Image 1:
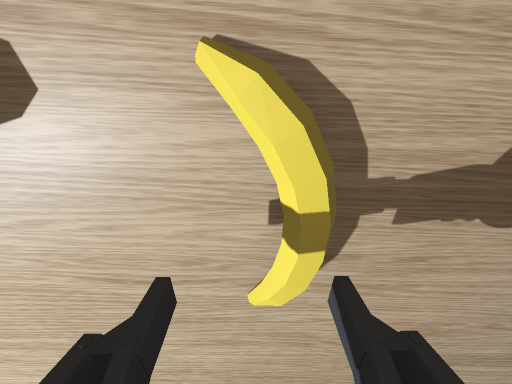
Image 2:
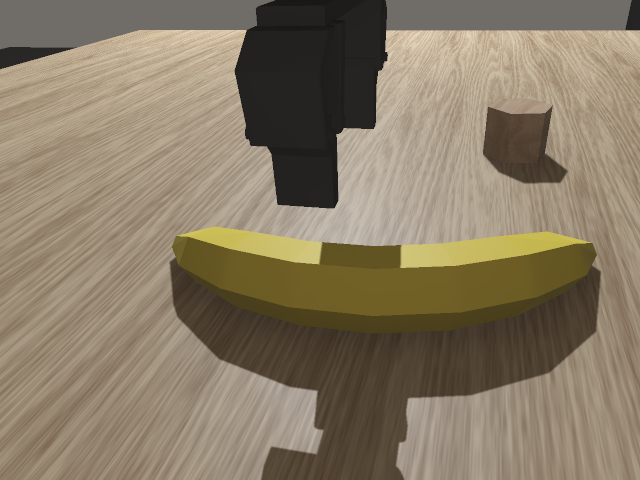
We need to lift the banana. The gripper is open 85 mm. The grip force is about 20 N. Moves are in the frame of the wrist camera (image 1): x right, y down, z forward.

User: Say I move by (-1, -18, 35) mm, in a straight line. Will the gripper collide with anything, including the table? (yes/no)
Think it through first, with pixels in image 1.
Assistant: Path of the gripper's tip: (252, 290) to (252, 240)
Height above the table: 56 mm to 17 mm
After 26 mm, a finger hits the banana at (320, 242).
Answer: yes

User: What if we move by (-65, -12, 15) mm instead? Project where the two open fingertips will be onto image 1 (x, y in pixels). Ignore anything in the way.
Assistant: (77, 259) and (216, 259)

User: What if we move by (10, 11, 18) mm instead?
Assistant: (201, 294) and (336, 293)

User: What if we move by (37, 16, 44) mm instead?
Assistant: (246, 284) and (358, 283)

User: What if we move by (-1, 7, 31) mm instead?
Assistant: (190, 278) and (313, 278)

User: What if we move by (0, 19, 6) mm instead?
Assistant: (178, 319) and (326, 318)

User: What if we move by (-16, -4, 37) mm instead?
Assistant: (172, 259) and (290, 259)

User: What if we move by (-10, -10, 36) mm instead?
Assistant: (180, 252) and (298, 252)

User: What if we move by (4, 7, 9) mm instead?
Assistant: (186, 296) and (332, 295)
